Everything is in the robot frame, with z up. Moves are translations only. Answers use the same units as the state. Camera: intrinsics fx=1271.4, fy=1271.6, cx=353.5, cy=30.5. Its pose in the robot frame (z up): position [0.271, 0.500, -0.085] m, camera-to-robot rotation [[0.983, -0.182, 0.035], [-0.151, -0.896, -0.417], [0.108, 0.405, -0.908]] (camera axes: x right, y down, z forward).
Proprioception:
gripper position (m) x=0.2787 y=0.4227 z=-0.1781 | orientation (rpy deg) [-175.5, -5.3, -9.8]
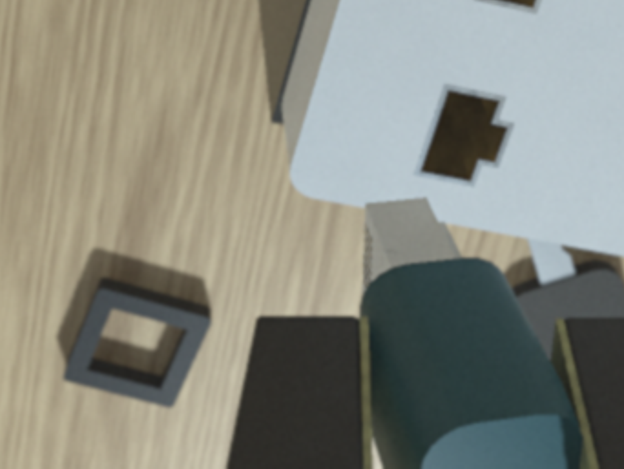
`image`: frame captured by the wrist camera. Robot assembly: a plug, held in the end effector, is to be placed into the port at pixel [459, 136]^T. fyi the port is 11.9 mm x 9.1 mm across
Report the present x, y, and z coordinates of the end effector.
x=0.2787 y=0.4227 z=-0.1781
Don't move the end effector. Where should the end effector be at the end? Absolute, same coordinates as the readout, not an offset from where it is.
x=0.2787 y=0.4227 z=-0.1781
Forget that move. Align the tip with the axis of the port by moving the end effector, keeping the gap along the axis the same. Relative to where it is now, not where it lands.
x=0.0114 y=-0.0025 z=0.0000
